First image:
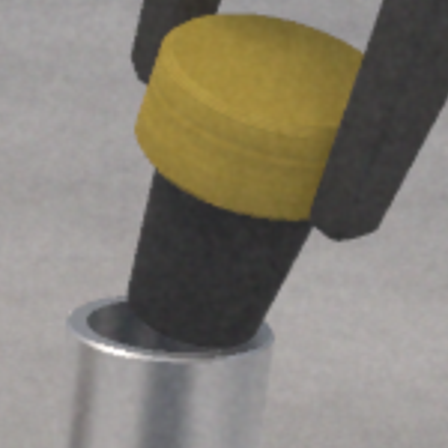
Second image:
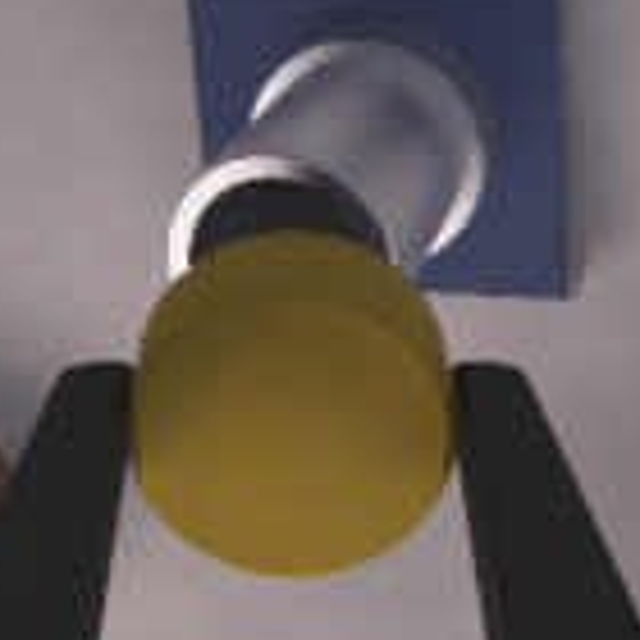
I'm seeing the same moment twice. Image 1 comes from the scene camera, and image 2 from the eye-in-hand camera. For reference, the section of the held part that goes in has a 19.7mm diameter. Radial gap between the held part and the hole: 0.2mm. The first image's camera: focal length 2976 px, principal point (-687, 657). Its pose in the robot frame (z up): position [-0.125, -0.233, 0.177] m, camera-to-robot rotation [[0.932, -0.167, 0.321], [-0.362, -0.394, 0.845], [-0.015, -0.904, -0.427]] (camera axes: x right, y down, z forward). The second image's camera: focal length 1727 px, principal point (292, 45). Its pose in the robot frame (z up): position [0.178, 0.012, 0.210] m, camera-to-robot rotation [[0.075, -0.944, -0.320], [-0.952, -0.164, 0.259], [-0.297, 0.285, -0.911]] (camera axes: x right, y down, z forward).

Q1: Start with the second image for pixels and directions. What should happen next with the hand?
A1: Tilt the held part's tail end 17° left, pivoting on its tip. Shift the held part 0.0022 m left and 0.0013 m down in the image. Then slide it straight in.
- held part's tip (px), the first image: (192, 309)
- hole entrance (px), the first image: (169, 325)
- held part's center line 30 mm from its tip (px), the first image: (271, 96)
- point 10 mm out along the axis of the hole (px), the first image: (178, 247)
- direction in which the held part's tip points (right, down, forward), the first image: [-0.12, 0.75, 0.65]
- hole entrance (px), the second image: (279, 267)
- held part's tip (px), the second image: (292, 268)
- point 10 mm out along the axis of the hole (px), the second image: (248, 309)
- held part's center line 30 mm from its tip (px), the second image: (292, 418)
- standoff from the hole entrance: 0.0026 m
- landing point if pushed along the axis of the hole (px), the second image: (300, 258)
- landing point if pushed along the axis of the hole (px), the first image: (190, 329)

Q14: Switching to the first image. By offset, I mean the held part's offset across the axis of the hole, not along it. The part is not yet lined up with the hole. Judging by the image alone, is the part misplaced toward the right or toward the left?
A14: Toward the right

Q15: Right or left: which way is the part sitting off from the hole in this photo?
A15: right
